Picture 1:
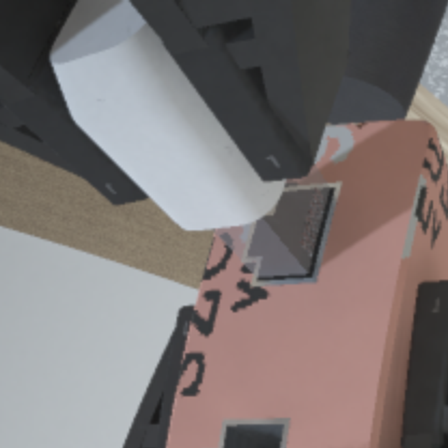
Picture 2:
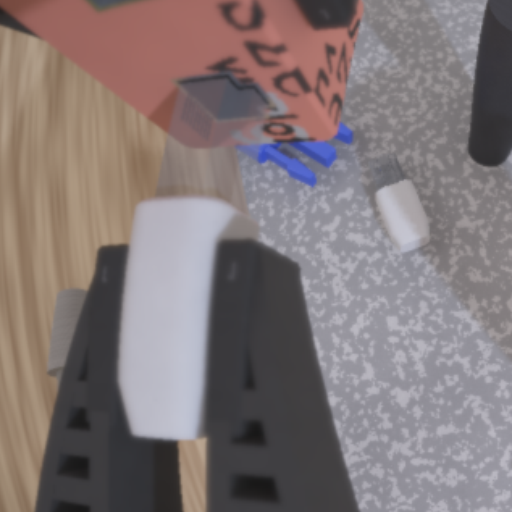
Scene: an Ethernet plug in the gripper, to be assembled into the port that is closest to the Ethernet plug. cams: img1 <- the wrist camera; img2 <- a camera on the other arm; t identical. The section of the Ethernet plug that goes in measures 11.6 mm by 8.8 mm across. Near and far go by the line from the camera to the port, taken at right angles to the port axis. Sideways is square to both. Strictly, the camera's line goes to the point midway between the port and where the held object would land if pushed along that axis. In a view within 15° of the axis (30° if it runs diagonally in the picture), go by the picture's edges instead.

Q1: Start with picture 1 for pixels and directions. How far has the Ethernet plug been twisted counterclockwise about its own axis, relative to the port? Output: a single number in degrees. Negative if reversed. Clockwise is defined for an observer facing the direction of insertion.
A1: 0
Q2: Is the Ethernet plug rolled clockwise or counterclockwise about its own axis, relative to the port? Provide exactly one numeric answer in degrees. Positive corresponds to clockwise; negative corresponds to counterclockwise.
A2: 0
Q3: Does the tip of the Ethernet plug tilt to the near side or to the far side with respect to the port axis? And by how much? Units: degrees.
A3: 0°
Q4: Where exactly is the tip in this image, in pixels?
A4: (294, 232)
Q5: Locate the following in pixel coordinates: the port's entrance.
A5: (295, 233)
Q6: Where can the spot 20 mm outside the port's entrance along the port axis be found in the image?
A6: (223, 137)
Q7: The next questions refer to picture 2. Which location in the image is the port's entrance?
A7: (222, 98)
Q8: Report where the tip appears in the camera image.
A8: (223, 99)
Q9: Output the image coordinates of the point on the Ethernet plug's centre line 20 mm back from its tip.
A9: (194, 254)
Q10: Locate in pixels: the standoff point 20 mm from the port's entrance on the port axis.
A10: (193, 253)
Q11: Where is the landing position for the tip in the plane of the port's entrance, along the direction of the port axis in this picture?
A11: (223, 98)
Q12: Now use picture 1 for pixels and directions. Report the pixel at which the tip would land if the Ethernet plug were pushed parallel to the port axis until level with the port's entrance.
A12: (294, 233)
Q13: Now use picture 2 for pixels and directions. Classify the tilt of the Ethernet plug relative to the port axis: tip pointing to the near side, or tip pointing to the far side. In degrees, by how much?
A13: 0°
